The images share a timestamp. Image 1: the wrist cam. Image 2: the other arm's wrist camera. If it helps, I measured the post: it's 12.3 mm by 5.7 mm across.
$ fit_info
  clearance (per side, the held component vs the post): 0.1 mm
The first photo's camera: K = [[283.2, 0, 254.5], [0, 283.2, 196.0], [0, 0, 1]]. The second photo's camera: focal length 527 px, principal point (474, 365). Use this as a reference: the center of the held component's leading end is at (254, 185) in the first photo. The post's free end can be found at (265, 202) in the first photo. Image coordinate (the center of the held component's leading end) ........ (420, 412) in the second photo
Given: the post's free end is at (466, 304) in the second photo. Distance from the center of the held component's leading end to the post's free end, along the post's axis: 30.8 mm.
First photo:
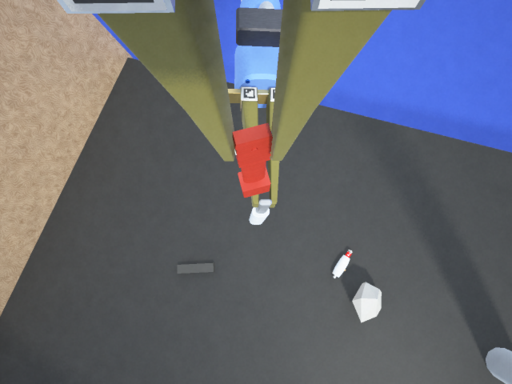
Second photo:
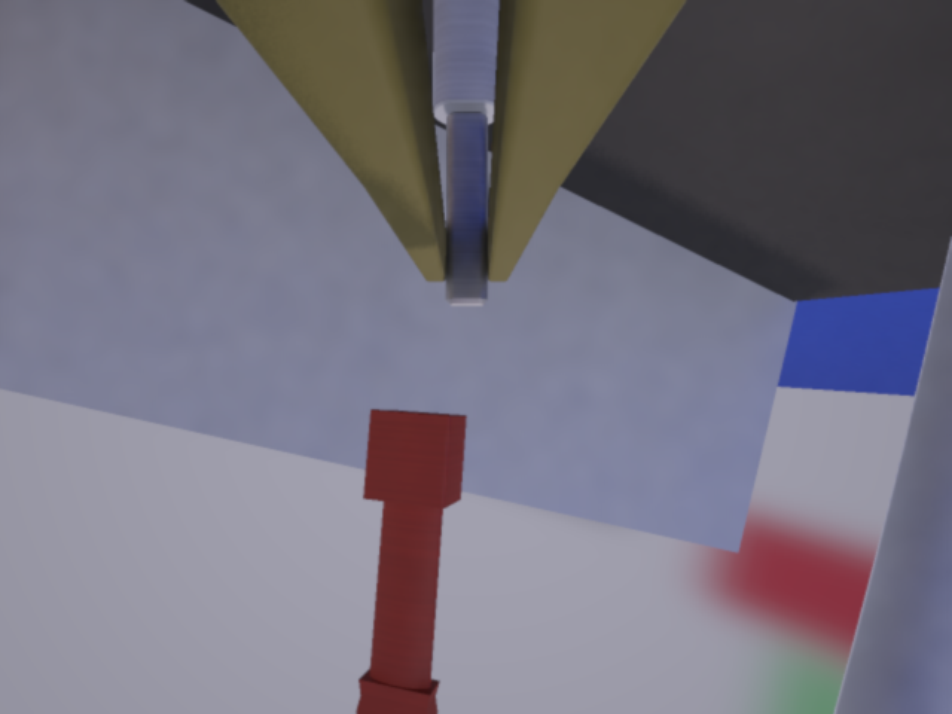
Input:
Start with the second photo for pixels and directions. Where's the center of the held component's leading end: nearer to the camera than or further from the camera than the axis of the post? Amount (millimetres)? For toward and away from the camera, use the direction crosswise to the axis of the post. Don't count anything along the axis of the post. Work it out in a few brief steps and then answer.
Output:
Leading end at (420, 412), post at (466, 304)
Gap along the axis ≈ 30.8 mm
Pushed straight on, it lands at (420, 299)
Its miss has a component of 5.1 px nearer to the camera
Scale that way ≈ 0.69 px/mm
Offset = 5.1 / 0.69 = 7.4 mm
Final answer: nearer, 7.4 mm

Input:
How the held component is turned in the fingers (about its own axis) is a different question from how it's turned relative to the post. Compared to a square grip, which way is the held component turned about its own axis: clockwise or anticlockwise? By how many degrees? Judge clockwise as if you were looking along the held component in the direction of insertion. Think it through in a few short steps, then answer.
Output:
Across its leading end, its midline runs from (381, 409) to (459, 415)
Square in the fingers, that would run from (378, 409) to (461, 415)
So it's rolled about 15° anticlockwise
Final answer: anticlockwise, 15 degrees

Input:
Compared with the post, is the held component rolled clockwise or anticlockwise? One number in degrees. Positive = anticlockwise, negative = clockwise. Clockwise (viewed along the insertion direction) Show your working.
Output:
Across its leading end, its midline runs from (381, 409) to (459, 415)
Matched to the post, that would run from (378, 409) to (461, 415)
So it's rolled about 15° anticlockwise
Final answer: 15

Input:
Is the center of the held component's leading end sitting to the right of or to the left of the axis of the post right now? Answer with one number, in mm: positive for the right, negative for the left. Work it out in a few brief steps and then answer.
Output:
Leading end at (420, 412), post at (466, 304)
Gap along the axis ≈ 30.8 mm
Pushed straight on, it lands at (420, 299)
Its miss has a component of 45.9 px to the left
Scale that way ≈ 3.57 px/mm
Offset = 45.9 / 3.57 = 12.9 mm
Final answer: -12.9

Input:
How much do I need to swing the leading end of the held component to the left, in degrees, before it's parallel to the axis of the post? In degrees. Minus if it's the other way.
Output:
4

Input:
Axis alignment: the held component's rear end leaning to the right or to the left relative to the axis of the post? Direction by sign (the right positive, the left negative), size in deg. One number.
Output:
-4

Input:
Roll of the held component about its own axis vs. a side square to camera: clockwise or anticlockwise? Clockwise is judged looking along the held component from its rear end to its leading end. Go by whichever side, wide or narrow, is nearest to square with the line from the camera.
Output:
anticlockwise
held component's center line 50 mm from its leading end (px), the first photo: (253, 167)
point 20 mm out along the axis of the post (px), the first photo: (267, 197)
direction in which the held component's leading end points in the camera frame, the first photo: [0.01, 0.21, 0.98]
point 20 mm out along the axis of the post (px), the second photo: (466, 373)
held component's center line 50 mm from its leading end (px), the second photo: (405, 603)
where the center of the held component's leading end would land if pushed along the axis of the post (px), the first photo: (252, 193)
